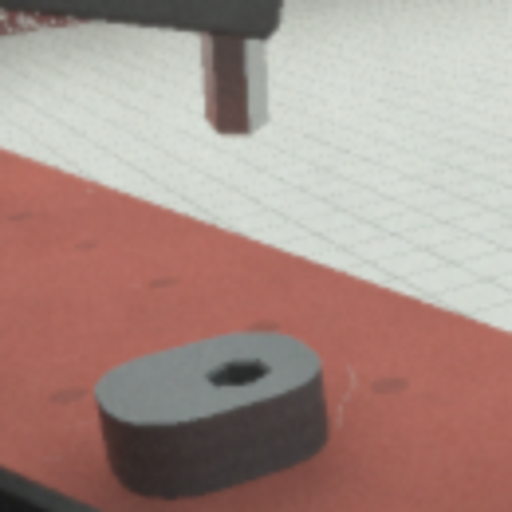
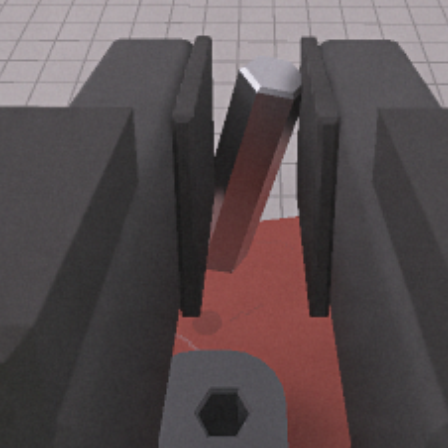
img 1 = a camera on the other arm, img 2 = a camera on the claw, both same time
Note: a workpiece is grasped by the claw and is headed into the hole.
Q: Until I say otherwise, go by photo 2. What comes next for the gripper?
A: Tilt the workpiece's back end 13.9° left, pivoting on its tip. Shift the workpiece 6 mm to the near side. Then guide it straight in.
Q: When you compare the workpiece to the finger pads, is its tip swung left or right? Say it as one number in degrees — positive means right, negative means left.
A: -13.9
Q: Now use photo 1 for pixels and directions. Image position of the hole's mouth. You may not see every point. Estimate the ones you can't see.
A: (237, 372)
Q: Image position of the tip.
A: (237, 125)
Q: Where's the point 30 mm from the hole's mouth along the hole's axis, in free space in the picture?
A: (210, 189)
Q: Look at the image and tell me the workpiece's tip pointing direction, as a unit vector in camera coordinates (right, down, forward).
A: [-0.02, 0.83, 0.55]
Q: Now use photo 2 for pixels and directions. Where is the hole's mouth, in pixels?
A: (223, 412)
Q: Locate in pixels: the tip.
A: (217, 252)
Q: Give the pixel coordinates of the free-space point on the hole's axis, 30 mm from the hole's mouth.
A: (218, 316)
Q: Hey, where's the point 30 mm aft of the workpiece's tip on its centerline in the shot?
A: (264, 108)
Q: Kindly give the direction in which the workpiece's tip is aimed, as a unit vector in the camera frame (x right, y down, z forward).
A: [-0.25, 0.76, 0.60]
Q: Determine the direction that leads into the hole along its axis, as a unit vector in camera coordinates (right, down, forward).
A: [-0.01, 0.79, 0.62]
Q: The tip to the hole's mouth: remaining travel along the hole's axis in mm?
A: 39 mm
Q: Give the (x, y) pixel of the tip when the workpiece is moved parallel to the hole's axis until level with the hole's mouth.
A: (224, 383)
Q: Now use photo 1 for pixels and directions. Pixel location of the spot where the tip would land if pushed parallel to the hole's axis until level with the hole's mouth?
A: (270, 363)
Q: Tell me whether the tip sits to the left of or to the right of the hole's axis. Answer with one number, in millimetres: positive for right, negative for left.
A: 5
